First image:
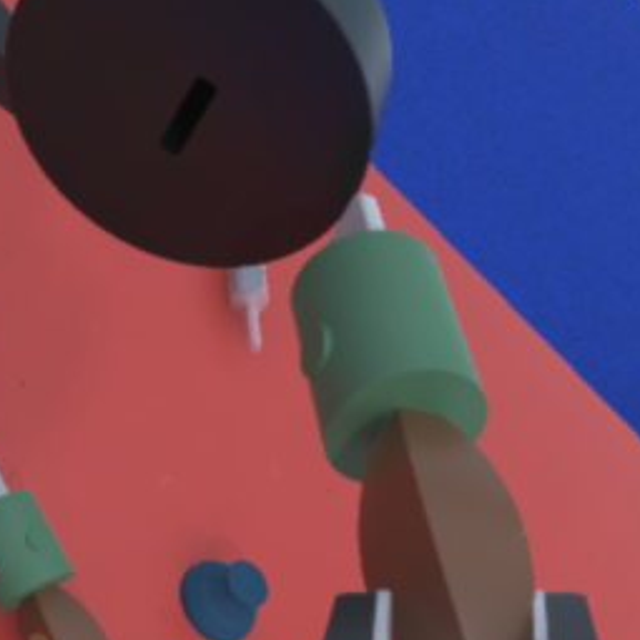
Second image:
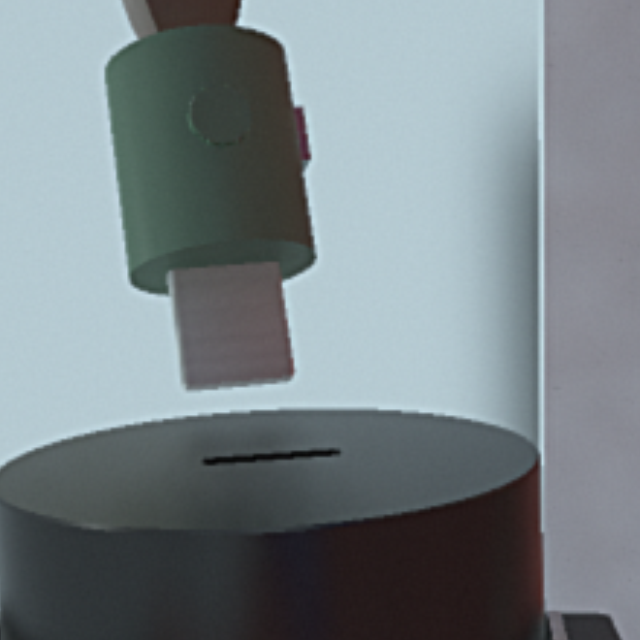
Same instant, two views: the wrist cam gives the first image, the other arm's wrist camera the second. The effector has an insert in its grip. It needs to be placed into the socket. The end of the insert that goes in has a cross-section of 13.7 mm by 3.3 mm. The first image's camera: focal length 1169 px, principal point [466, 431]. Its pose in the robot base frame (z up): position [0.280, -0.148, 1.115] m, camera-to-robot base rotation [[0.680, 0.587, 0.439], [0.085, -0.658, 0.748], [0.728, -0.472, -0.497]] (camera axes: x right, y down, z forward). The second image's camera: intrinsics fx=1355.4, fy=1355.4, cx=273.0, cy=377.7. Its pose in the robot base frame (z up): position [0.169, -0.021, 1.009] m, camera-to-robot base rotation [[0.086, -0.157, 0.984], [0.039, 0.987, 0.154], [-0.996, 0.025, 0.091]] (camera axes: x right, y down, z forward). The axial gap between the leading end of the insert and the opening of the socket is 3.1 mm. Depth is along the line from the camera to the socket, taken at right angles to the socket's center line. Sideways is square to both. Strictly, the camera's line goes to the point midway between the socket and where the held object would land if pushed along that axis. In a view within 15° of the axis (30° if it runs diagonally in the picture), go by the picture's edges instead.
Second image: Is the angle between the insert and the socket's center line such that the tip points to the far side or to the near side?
Near side

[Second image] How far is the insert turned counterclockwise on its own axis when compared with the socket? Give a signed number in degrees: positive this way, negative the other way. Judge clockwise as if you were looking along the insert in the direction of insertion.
6

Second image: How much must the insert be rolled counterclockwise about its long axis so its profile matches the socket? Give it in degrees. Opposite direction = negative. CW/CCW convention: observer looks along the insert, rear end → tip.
-6

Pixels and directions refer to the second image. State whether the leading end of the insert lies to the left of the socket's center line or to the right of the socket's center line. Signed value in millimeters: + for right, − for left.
-3

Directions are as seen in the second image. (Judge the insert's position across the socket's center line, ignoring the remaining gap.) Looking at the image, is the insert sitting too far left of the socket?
Yes

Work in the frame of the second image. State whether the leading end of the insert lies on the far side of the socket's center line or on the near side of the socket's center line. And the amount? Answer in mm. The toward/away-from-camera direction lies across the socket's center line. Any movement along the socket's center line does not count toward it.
Far side, 28 mm
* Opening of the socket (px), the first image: [187, 117]
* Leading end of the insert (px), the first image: [347, 226]
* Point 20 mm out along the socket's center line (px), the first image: [149, 183]
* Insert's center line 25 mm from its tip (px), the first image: [380, 342]
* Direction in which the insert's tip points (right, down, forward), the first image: [-0.25, -0.75, 0.61]
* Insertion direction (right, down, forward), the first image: [0.08, -0.65, 0.75]
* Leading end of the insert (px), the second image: [238, 384]
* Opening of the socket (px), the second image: [271, 456]
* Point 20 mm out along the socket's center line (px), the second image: [261, 256]
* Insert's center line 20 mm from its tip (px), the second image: [217, 226]
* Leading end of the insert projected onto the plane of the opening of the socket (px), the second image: [240, 409]
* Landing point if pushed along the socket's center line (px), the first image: [350, 216]

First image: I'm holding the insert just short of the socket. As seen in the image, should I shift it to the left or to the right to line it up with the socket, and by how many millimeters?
To the left, 28 mm

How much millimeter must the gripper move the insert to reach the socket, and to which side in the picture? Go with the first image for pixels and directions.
28 mm to the left

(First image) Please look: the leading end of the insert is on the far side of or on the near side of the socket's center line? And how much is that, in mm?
Far side, 4 mm

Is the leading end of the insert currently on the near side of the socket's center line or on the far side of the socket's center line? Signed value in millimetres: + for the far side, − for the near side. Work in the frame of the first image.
4
